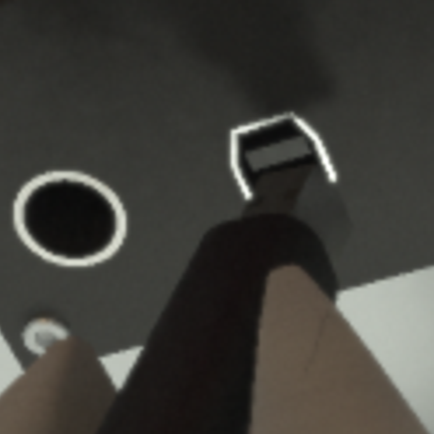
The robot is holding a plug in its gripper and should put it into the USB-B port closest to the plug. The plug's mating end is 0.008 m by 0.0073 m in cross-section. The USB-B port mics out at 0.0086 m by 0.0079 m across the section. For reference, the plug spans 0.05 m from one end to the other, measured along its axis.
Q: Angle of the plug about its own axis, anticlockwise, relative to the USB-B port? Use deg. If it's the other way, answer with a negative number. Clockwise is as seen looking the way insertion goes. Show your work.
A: Across its tip, its midline runs from (264, 208) to (340, 192)
Matched to the USB-B port, that would run from (264, 208) to (340, 192)
So it's rolled about 0°
So: 0
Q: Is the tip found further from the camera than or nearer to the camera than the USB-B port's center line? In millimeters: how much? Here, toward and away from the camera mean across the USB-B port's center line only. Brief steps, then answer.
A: Tip at (302, 200), USB-B port at (277, 157)
Gap along the axis ≈ 11.9 mm
Pushed straight in, it lands at (308, 136)
Its miss has a component of 24.5 px nearer to the camera
Scale that way ≈ 8.47 px/mm
Offset = 24.5 / 8.47 = 2.9 mm
So: Nearer, 2.9 mm
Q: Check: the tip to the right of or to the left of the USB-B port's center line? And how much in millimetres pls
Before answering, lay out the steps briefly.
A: Tip at (302, 200), USB-B port at (277, 157)
Gap along the axis ≈ 11.9 mm
Pushed straight in, it lands at (308, 136)
Its miss has a component of 28.9 px to the right
Scale that way ≈ 9.86 px/mm
Offset = 28.9 / 9.86 = 2.9 mm
So: Right, 2.9 mm
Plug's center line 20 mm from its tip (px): (246, 318)
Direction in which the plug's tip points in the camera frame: [0.25, -0.55, 0.80]
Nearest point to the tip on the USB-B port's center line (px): (268, 222)
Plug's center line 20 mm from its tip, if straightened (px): (288, 327)
